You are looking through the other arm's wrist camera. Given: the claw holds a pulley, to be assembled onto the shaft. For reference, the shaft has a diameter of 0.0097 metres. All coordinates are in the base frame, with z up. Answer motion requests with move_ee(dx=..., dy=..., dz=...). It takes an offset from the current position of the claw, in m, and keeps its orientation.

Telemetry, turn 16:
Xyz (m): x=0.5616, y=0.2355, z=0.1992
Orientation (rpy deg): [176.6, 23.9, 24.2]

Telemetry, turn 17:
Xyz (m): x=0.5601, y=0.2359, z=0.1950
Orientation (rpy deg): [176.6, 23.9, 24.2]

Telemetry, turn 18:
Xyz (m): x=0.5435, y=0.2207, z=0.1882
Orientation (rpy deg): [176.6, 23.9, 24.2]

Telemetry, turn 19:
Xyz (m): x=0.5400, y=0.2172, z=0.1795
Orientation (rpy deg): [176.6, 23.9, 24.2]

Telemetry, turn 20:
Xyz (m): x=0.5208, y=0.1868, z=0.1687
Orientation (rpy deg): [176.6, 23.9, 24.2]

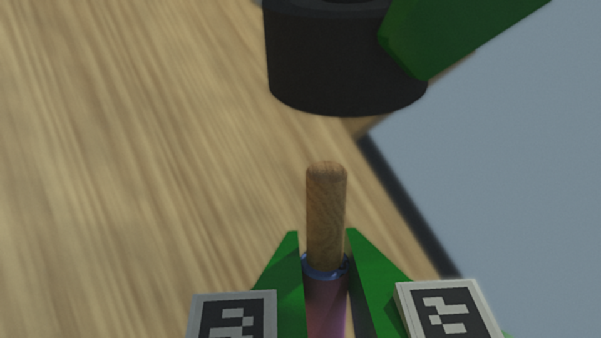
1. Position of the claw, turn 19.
x=0.5400, y=0.2172, z=0.1795
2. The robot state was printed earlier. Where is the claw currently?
x=0.5208, y=0.1868, z=0.1687
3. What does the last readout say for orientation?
[176.6, 23.9, 24.2]
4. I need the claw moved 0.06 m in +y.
move_ee(dx=0.0000, dy=0.0600, dz=0.0000)
